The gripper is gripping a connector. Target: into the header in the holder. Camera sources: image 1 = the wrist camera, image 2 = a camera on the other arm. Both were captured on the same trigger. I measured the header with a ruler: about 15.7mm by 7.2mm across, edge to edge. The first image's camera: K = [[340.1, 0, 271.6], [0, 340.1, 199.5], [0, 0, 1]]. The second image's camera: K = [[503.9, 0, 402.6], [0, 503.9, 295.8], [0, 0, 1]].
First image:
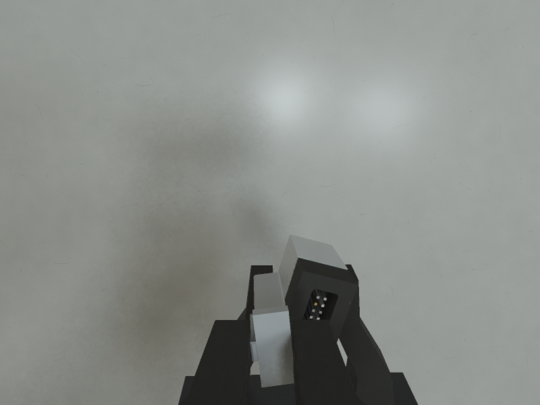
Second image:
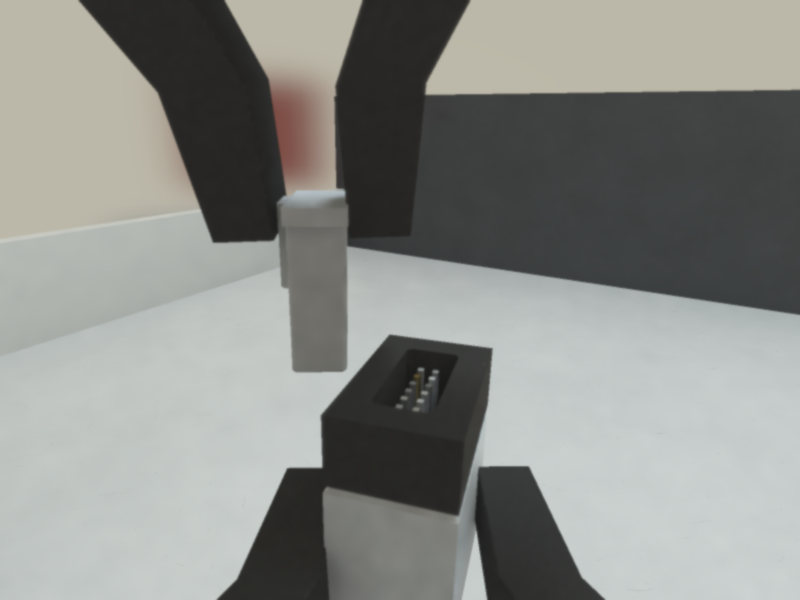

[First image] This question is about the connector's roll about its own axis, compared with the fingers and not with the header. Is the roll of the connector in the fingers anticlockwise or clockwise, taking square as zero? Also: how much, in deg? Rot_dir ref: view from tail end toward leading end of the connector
Anticlockwise, 5.5°
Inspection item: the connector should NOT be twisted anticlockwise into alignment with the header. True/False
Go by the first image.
True
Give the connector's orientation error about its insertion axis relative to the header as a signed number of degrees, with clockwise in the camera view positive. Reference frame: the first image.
-21.9°
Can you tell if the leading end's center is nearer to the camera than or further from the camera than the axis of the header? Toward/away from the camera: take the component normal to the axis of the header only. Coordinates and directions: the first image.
Nearer
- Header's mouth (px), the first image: (316, 317)
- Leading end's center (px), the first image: (269, 300)
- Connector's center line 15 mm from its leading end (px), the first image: (273, 336)
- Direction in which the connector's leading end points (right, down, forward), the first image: [-0.06, -0.22, 0.97]
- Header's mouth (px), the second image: (419, 376)
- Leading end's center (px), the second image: (322, 347)
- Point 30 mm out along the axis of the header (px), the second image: (429, 115)
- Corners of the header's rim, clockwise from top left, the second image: (408, 348), (459, 355), (433, 414), (369, 403)
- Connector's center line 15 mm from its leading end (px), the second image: (320, 236)
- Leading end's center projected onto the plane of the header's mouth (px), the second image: (323, 353)
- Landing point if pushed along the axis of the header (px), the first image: (269, 298)
